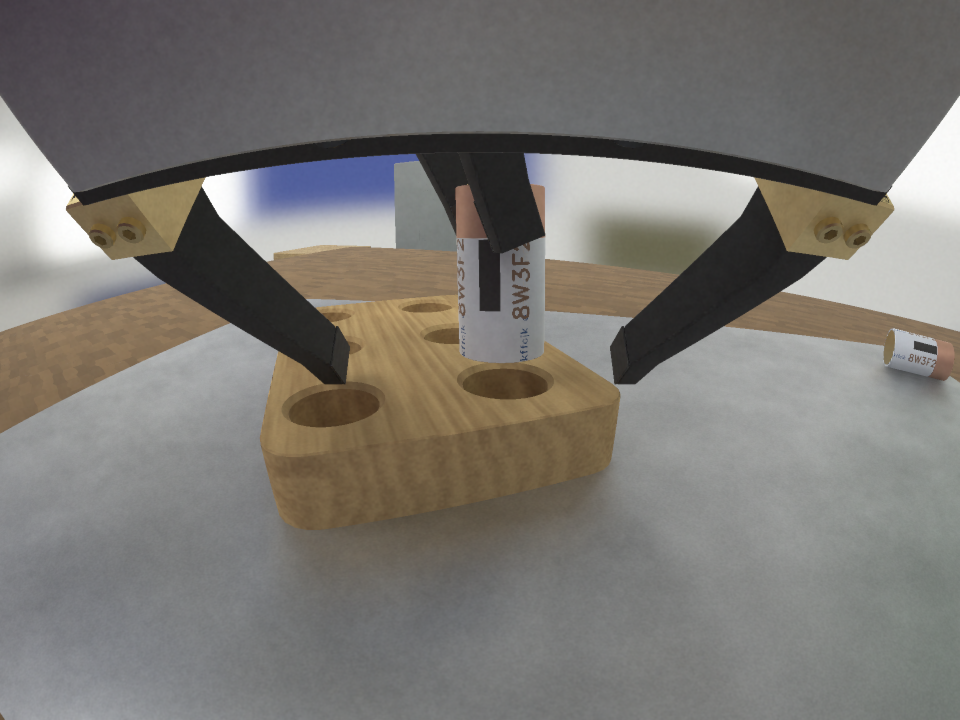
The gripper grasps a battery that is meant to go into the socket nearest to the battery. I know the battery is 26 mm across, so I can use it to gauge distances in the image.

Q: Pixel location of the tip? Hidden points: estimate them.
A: [501, 351]
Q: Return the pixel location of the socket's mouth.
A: [505, 378]
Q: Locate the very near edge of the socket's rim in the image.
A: [505, 396]
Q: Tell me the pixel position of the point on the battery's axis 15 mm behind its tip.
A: [501, 303]
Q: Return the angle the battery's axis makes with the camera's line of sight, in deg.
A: 74
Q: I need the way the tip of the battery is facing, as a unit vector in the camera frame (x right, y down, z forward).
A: [0.02, 0.96, 0.29]
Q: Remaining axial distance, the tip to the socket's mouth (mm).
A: 10 mm
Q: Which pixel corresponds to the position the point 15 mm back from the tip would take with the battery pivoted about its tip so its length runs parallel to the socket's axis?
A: [502, 304]
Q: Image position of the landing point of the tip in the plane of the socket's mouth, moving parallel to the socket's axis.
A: [501, 380]
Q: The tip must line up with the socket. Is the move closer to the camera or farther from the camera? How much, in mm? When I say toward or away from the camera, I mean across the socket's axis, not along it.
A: 2 mm farther
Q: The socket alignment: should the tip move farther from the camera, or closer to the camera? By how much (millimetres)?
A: 2 mm farther
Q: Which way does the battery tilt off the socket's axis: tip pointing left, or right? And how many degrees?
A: 1° right
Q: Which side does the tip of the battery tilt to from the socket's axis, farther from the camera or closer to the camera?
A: Closer
